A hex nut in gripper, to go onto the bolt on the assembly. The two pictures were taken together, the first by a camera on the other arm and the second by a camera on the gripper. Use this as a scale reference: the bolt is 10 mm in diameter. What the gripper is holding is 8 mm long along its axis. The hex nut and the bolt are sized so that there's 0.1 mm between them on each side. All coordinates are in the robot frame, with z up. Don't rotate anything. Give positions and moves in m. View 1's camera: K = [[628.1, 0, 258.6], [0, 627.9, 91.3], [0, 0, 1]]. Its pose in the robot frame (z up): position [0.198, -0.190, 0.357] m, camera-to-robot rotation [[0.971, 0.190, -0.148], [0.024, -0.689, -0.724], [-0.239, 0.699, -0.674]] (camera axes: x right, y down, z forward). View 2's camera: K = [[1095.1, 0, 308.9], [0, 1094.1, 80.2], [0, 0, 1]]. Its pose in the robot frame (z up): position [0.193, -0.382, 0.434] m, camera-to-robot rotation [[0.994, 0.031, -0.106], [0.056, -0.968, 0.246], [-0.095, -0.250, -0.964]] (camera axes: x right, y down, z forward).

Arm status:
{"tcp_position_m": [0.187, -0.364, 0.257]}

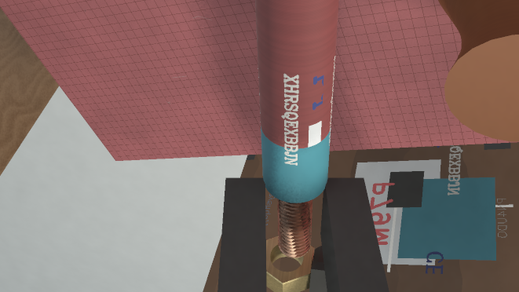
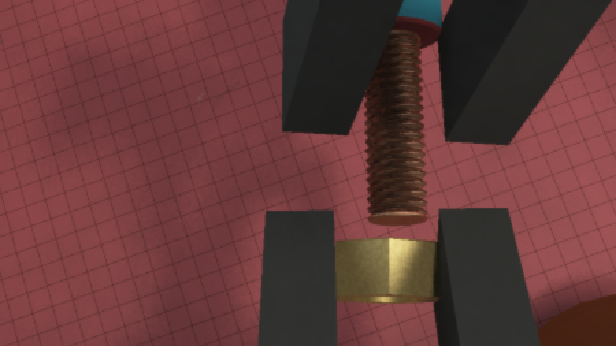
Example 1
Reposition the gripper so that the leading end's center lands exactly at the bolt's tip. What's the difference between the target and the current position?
[0.002, 0.004, -0.002]
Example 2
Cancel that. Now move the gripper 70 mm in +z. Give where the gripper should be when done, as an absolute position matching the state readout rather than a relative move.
[0.187, -0.364, 0.327]
